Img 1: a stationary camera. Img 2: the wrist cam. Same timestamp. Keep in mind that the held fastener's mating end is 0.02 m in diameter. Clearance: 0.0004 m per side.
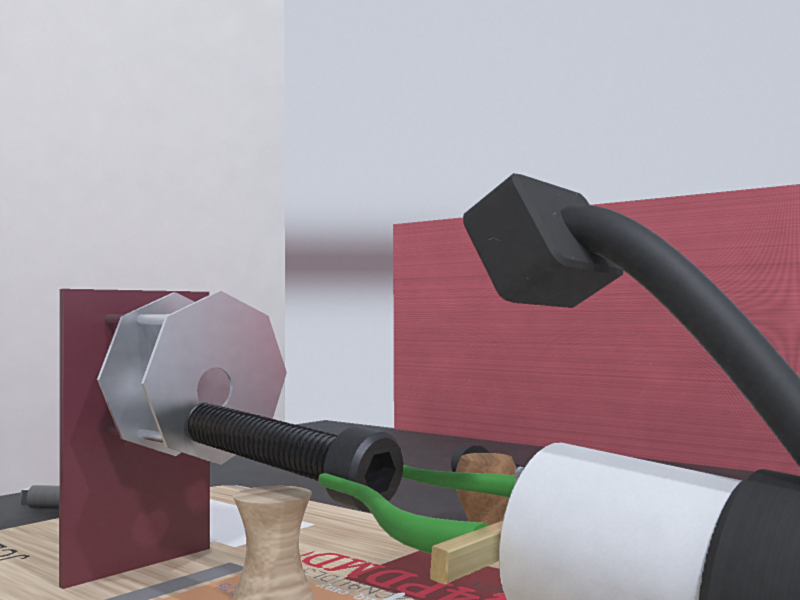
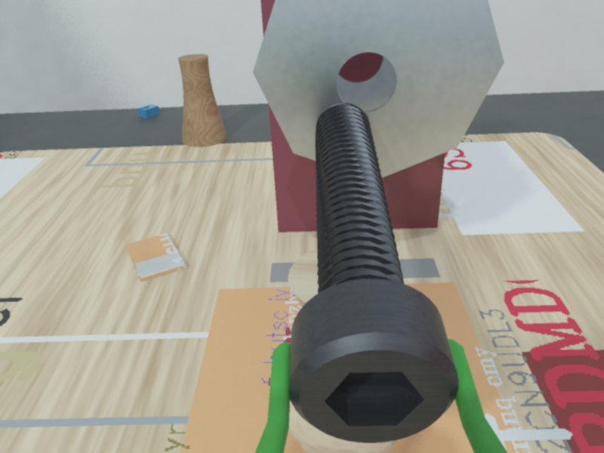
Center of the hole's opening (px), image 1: (215, 388)
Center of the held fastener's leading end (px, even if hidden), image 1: (201, 422)
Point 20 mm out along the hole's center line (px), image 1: (241, 391)
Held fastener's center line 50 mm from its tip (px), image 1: (269, 441)
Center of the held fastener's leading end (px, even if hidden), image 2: (342, 127)
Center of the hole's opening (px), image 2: (366, 83)
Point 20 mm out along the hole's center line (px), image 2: (372, 100)
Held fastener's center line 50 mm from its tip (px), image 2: (351, 203)
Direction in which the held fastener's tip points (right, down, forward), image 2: [0.01, -0.58, 0.81]
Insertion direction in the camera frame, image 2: [0.01, -0.51, 0.86]
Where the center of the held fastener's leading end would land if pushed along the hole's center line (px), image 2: (342, 126)
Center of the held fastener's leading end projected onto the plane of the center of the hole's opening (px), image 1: (200, 421)
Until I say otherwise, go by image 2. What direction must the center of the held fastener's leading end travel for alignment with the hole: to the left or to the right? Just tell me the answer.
Right
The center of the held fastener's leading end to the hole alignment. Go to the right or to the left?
Right
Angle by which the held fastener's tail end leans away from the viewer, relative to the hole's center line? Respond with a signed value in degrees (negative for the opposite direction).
4.7
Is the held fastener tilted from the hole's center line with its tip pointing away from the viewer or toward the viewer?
Toward
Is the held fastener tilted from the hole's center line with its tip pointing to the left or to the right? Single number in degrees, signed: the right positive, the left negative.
1.4
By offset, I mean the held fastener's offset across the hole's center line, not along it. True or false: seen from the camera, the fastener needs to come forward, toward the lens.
True
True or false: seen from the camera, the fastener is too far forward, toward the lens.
False
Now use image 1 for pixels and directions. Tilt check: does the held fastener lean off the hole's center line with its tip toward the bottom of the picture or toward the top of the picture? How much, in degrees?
Up, 4.8°
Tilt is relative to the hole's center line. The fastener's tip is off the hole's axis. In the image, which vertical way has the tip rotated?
Up
